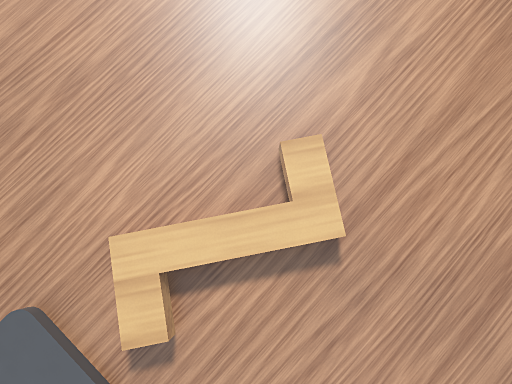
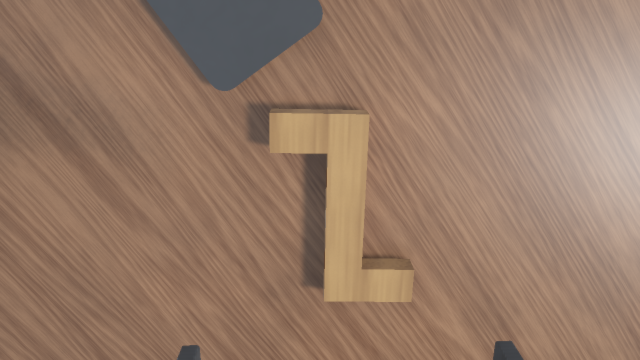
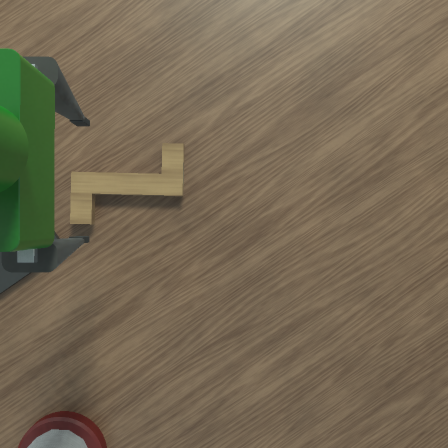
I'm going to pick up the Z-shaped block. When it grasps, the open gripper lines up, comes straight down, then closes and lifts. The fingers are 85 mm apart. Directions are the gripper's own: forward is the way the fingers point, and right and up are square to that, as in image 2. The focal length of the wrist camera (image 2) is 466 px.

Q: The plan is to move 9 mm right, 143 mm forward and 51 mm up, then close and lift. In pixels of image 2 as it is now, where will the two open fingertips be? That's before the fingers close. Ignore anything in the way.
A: (268, 105) and (423, 104)

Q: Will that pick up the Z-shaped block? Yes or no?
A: No

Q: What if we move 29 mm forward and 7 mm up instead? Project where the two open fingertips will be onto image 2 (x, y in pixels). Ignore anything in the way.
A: (218, 285) and (464, 282)

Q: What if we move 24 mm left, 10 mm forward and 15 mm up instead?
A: (122, 294) and (405, 290)

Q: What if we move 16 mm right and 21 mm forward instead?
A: (265, 316) and (517, 313)
